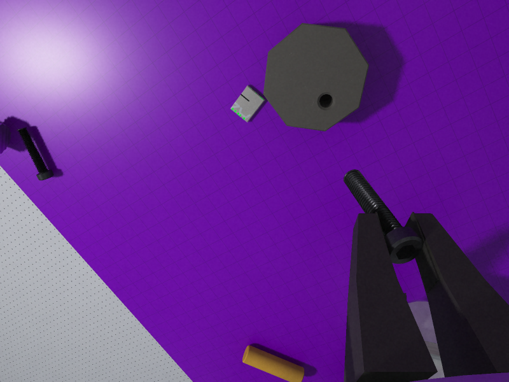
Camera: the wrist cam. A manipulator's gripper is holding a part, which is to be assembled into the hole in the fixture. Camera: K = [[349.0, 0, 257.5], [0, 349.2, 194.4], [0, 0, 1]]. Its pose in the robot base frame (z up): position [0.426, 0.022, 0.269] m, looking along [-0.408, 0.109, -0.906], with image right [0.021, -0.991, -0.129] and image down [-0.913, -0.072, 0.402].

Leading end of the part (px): (352, 176)
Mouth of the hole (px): (326, 101)
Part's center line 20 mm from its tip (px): (373, 206)
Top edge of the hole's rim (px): (326, 94)
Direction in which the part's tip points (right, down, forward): [-0.18, -0.59, 0.79]
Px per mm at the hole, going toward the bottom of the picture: 1.6
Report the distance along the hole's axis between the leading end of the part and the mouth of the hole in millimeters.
Can't tell exactly from nearly end-on: roughly 79 to 103 mm. A look from the side would help.
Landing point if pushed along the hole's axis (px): (336, 127)
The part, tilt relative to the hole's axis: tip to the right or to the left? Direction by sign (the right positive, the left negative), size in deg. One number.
-18
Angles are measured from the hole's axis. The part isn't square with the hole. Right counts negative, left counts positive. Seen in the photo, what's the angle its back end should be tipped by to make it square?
18°
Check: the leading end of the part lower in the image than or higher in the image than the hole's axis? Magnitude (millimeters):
17 mm lower
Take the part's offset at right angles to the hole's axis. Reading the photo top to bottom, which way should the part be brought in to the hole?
Toward the top
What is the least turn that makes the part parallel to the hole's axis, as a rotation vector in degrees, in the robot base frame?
[-18, 12, 0]
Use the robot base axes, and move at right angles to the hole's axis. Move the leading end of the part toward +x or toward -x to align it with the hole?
+x
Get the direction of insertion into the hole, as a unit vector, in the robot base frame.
[0.00, 0.00, -1.00]
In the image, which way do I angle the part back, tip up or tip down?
Tip down
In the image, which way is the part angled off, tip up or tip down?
Tip up
